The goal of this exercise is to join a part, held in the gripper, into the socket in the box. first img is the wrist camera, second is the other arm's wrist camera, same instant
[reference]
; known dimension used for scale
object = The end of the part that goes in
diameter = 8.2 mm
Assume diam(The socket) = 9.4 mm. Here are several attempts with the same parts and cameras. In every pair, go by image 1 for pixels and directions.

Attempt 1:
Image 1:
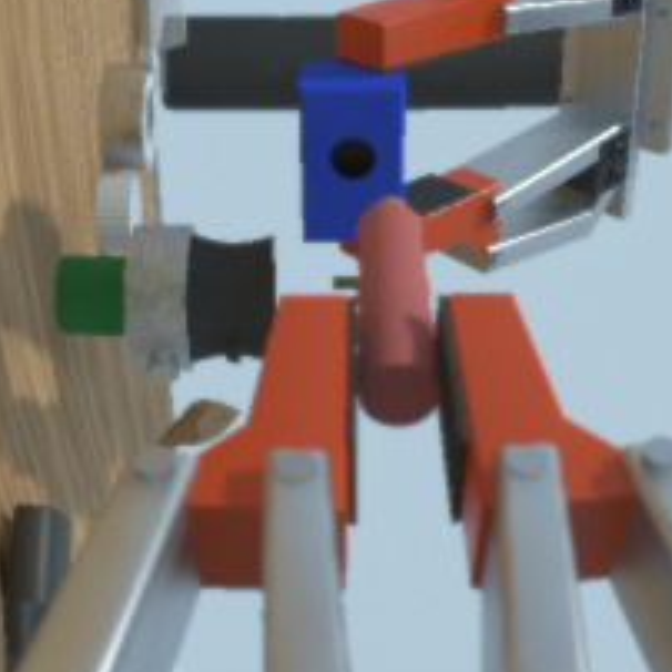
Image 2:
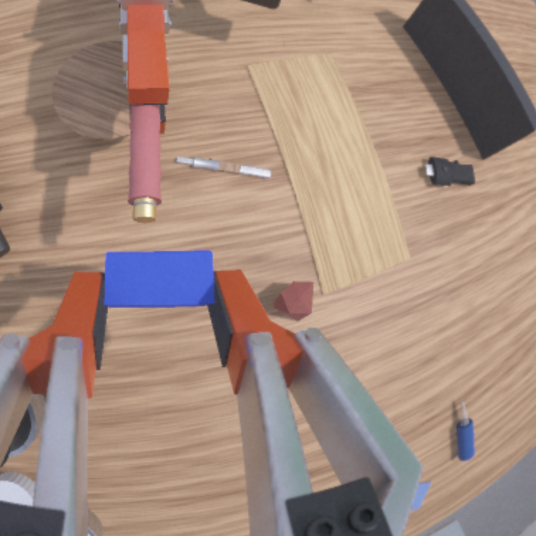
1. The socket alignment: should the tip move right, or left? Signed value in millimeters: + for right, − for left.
-6.7
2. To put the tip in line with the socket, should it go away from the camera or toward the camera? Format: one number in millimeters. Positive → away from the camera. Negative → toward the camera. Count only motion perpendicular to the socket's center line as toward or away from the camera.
-7.2
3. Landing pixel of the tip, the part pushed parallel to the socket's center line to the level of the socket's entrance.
(386, 189)

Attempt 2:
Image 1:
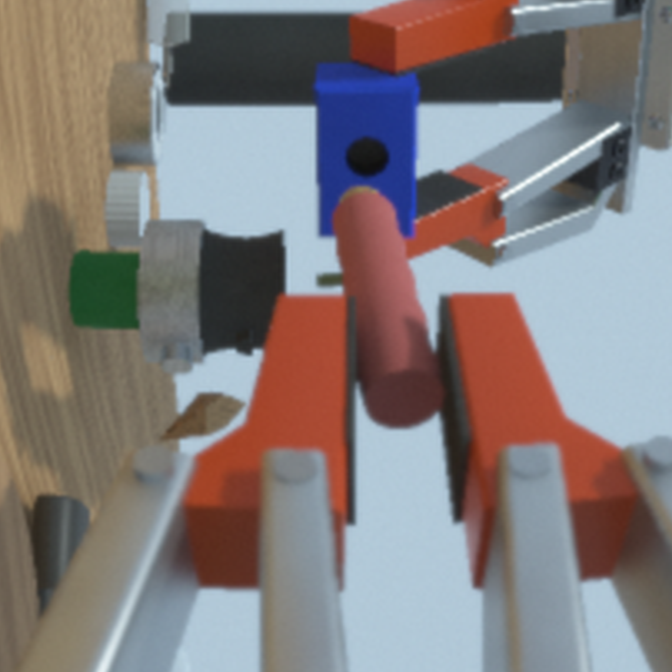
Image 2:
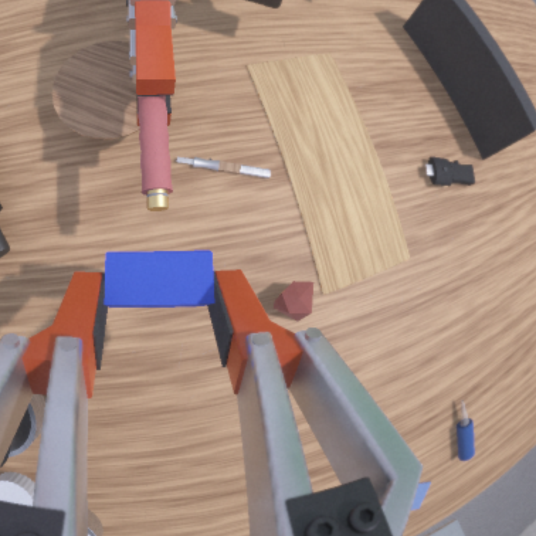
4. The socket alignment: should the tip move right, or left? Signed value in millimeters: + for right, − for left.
1.7
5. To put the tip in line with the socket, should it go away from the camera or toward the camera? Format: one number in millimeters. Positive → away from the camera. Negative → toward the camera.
-1.7
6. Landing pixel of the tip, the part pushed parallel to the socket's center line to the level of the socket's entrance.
(359, 165)

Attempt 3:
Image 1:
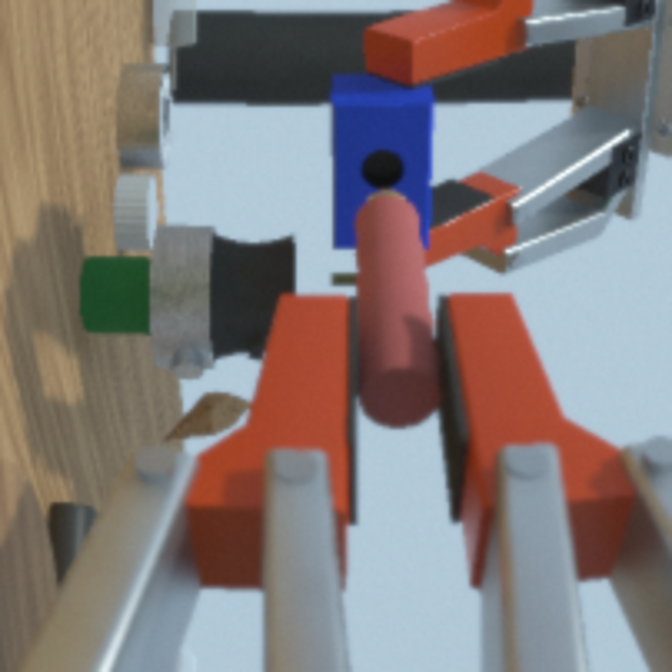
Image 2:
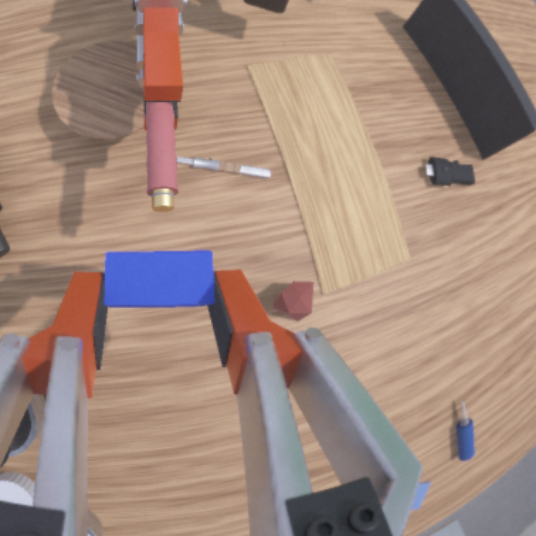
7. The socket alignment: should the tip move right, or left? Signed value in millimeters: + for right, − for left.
0.0
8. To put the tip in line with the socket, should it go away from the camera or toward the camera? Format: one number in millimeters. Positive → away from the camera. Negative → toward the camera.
0.0
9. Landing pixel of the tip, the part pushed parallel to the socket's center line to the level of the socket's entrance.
(382, 169)
